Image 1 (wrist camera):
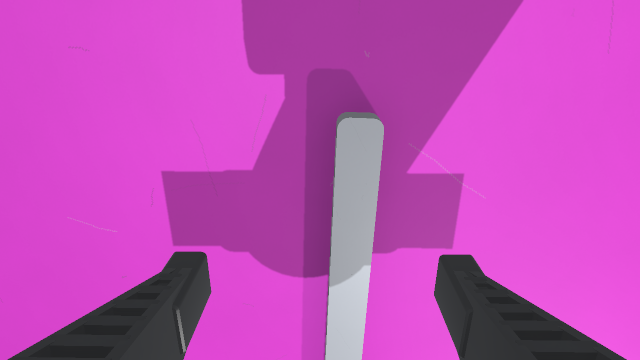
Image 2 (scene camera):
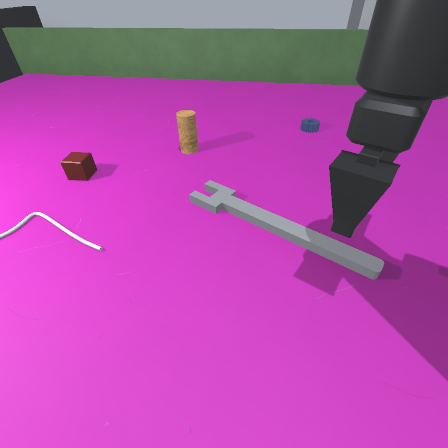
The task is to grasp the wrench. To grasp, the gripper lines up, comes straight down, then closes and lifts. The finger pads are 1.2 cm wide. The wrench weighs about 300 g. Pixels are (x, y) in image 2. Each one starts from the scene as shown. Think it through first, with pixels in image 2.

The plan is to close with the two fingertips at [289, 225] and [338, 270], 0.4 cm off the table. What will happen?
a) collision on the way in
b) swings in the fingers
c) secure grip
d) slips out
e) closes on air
Way in: a finger hits the wrench at [279, 218].
Answer: a

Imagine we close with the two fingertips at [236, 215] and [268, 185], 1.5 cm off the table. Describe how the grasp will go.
Way in: clear.
Between the pads: nothing. They close 0.5 cm short of it.
Answer: The fingers miss it, and close on air.

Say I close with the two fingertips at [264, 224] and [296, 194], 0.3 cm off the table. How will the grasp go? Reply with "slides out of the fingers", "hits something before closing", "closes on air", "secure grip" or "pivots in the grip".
Way in: a finger hits the wrench at [259, 217].
Answer: hits something before closing

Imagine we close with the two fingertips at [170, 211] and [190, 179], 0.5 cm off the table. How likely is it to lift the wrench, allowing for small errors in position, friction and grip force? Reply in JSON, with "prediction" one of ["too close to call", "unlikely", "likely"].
Way in: clear.
Between the pads: nothing. They close 0.6 cm to the side of it.
Answer: {"prediction": "unlikely"}
